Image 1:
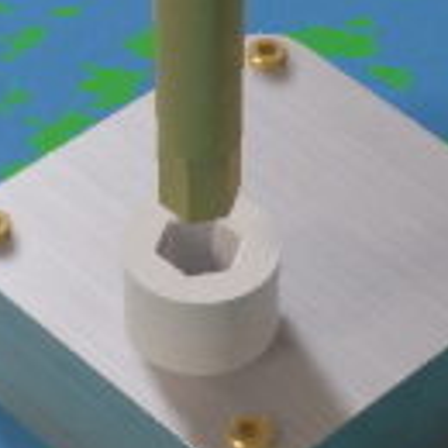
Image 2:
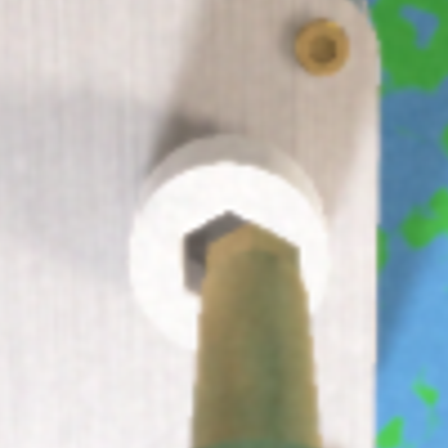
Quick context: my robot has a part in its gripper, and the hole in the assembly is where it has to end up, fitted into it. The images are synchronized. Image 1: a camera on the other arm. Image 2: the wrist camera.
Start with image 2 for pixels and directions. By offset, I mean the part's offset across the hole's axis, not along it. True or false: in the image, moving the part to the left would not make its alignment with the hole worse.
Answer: True
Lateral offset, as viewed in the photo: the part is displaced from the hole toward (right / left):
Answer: Right
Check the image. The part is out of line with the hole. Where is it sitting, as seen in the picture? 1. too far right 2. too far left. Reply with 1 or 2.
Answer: 1
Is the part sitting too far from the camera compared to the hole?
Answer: No
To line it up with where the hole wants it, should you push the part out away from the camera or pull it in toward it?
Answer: Push out
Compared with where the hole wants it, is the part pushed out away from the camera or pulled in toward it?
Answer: Pulled in
